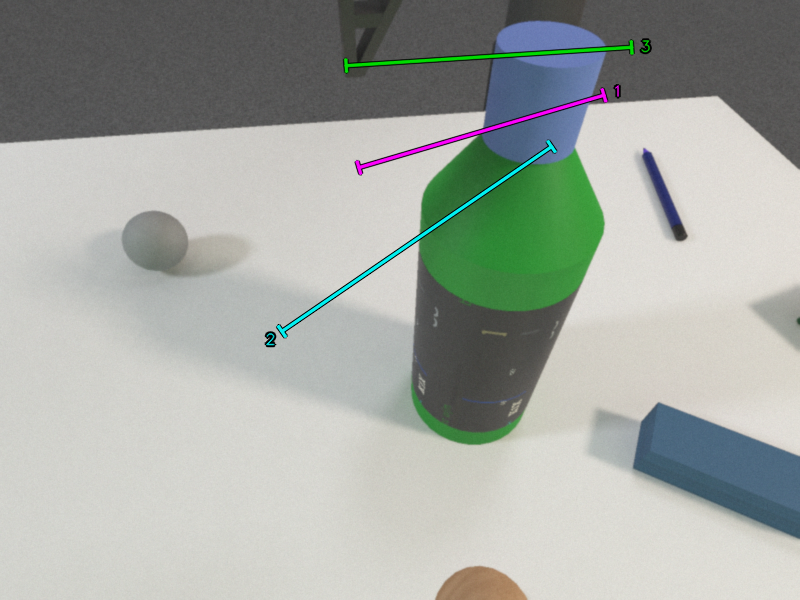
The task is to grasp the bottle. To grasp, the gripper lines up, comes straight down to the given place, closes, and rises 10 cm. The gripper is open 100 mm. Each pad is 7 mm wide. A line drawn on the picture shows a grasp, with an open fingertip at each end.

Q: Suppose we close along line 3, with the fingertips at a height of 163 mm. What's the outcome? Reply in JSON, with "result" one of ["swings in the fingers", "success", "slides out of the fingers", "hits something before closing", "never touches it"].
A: {"result": "never touches it"}
